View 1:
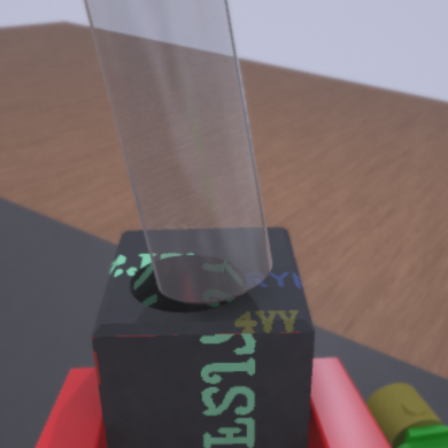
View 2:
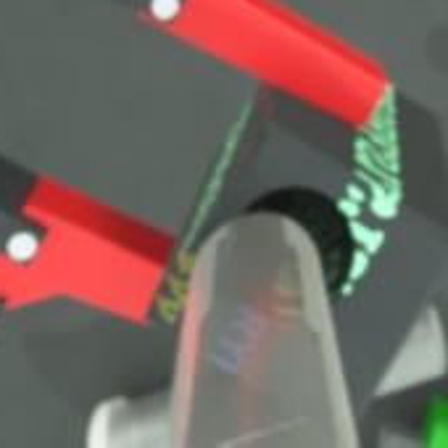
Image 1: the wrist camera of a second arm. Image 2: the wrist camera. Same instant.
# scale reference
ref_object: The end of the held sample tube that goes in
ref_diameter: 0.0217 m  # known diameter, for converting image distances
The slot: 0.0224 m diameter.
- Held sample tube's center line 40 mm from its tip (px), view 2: (258, 402)
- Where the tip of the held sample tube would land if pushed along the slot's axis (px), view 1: (215, 289)

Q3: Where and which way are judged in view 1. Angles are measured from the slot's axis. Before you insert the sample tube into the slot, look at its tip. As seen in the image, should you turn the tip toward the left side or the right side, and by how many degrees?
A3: The left side, 9 degrees

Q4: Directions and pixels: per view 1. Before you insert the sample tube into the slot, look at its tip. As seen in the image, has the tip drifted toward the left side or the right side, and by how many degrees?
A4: The right side, 9 degrees
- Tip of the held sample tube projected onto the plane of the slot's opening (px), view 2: (257, 271)
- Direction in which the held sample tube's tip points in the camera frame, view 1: [0.19, 0.89, 0.42]
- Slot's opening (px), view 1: (187, 281)

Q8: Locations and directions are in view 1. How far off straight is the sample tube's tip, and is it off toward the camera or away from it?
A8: 3°, toward the camera

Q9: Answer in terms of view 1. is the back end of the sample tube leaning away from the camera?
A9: yes
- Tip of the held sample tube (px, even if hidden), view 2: (255, 279)
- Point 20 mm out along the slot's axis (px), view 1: (182, 184)
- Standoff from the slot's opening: 2.8 mm
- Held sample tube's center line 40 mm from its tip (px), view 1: (168, 56)
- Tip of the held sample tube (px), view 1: (215, 276)

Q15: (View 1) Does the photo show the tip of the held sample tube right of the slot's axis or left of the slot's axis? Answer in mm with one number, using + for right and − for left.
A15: 5.4

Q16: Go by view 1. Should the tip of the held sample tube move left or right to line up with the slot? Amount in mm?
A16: Left, 5.4 mm

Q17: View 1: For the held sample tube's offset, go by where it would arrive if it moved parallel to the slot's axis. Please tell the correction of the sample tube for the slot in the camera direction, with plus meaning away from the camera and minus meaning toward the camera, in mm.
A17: +3.5 mm
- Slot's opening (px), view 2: (291, 253)
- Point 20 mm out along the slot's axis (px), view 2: (280, 318)

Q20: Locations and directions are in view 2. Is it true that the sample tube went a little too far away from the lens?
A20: Yes

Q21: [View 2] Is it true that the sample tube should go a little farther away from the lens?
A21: No

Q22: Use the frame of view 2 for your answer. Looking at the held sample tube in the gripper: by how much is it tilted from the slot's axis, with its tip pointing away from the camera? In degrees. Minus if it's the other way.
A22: 8

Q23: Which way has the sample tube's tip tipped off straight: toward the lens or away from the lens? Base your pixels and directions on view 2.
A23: Away from the lens, by 8°.
